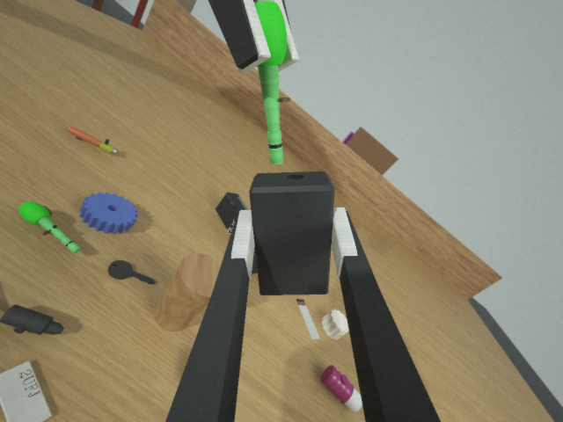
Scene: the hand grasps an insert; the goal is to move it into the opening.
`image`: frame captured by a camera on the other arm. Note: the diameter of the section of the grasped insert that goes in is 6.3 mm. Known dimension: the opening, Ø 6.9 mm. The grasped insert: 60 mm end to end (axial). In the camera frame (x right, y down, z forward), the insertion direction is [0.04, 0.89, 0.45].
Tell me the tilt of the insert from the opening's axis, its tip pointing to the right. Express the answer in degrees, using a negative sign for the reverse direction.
2
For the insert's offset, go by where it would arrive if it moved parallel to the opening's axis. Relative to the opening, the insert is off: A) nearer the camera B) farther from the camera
B
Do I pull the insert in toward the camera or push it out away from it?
Pull it in toward the camera, 20.5 mm.
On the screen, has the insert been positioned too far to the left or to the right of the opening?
It has been positioned too far to the left.
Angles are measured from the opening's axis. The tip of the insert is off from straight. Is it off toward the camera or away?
away
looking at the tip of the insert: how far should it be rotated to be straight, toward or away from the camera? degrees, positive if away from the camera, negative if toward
-3°
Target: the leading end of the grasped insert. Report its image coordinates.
(276, 162)
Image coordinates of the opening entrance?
(295, 176)
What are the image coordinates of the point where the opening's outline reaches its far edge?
(295, 173)
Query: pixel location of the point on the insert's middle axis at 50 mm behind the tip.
(265, 38)
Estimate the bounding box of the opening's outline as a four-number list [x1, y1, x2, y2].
[287, 173, 303, 179]
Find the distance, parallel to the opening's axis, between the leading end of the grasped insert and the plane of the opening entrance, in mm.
0.3 mm
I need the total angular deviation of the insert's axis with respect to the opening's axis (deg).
4 deg
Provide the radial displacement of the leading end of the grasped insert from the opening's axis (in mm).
22.1 mm
